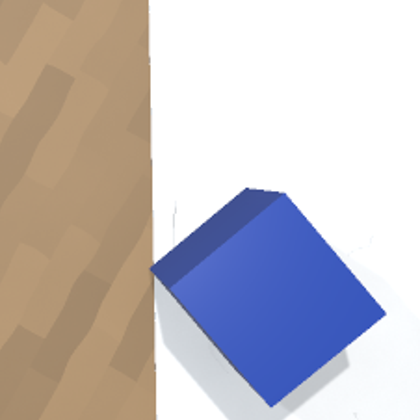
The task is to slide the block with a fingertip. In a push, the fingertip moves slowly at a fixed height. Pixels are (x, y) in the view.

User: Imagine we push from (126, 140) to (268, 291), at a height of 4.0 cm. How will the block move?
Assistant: It slides along with almost no turn.
